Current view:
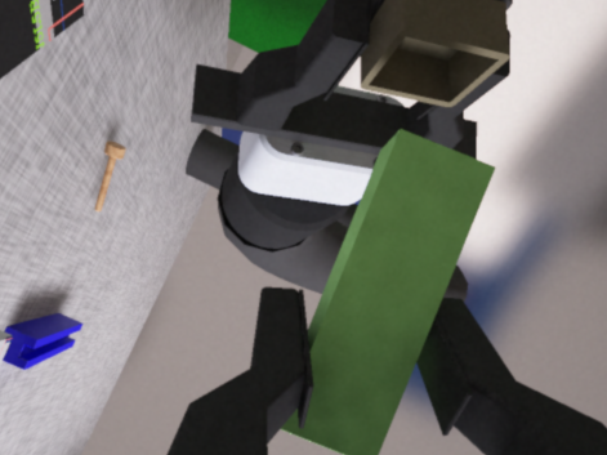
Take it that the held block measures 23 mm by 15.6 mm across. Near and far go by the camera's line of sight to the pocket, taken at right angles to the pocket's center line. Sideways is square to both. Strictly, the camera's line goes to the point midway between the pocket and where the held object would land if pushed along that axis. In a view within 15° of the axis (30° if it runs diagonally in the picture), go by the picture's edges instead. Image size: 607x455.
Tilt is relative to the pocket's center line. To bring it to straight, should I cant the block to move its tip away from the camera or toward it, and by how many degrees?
Tip away from the camera, 2.6°
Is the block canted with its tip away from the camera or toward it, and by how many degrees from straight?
Tip toward the camera, 2.6°
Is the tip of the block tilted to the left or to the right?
The tip is tilted to the right.
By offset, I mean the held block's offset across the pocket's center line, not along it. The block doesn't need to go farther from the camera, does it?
Yes, it does.
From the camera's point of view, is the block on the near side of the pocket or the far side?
The near side.
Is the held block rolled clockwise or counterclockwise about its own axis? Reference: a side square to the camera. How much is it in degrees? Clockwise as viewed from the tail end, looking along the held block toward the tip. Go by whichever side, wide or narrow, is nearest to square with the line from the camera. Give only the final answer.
Clockwise, 15.2°
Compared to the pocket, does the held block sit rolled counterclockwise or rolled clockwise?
Counterclockwise
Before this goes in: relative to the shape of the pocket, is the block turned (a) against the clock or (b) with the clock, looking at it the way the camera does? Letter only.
a
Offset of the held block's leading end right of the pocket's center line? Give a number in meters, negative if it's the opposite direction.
+0.0004
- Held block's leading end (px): [434, 157]
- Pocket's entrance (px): [430, 73]
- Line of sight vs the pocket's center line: 54.2°
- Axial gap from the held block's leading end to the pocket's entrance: 0.0244 m
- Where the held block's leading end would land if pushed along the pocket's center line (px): [431, 68]
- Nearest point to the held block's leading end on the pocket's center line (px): [432, 161]
